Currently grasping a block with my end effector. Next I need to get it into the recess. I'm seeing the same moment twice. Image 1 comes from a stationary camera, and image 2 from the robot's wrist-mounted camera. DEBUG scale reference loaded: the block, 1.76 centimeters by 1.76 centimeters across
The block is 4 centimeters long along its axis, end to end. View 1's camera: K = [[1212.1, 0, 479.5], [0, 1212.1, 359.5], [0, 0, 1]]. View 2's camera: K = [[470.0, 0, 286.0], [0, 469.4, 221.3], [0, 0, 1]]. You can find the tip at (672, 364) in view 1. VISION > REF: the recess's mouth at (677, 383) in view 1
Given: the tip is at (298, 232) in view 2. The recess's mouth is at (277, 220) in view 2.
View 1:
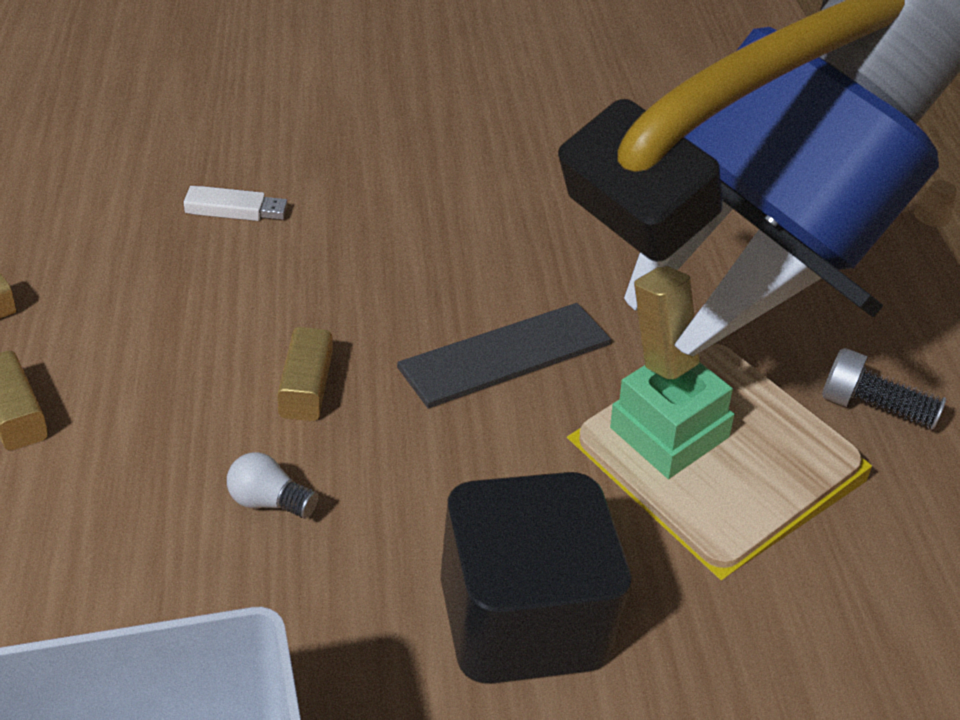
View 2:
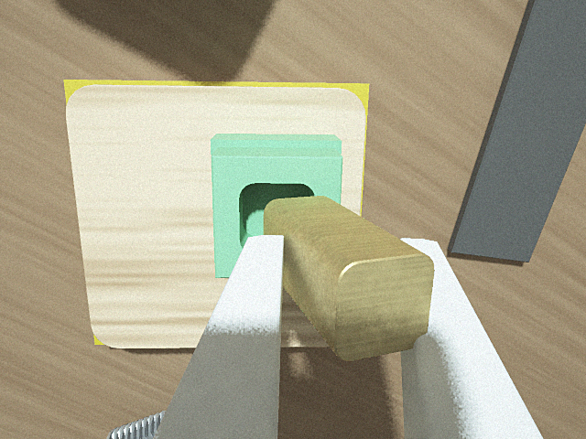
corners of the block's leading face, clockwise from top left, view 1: (641, 366), (672, 346), (703, 361), (671, 381)
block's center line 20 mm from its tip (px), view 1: (667, 323)
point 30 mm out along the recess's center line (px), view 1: (685, 332)
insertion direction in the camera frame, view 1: [0.01, 0.68, 0.73]
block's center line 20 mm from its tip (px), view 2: (333, 263)
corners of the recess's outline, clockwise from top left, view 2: (238, 182), (315, 183), (313, 255), (239, 255)
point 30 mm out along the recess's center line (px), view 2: (279, 264)
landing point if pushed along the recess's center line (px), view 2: (296, 224)
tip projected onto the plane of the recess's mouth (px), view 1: (670, 375)
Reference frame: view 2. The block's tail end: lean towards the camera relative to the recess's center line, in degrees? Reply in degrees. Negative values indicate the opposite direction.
-3
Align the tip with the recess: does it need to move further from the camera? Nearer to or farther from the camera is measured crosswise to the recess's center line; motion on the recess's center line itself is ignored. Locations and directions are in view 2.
no
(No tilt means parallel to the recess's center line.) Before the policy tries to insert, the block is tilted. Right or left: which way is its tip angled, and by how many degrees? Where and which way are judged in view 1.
Right, 13 degrees
